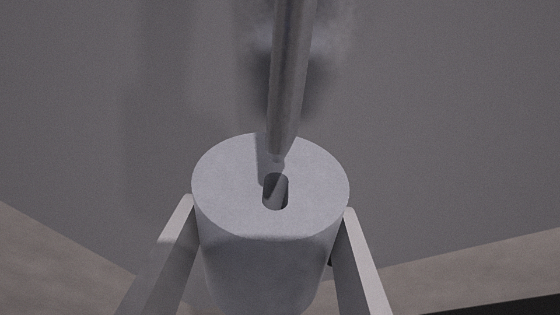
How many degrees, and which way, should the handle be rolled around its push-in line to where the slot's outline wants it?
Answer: 18° counterclockwise.

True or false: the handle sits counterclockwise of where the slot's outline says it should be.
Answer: False.

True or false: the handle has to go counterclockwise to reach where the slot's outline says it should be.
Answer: True.

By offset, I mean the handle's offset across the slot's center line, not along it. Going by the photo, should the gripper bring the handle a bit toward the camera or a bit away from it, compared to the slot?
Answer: A bit away from the camera, 3.4 mm.

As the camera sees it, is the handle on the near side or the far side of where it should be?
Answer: the near side

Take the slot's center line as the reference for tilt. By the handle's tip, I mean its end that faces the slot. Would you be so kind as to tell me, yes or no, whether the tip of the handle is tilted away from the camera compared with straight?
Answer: No

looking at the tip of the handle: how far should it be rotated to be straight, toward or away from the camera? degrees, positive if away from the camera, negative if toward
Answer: +2°

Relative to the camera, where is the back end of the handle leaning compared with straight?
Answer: Away from the camera
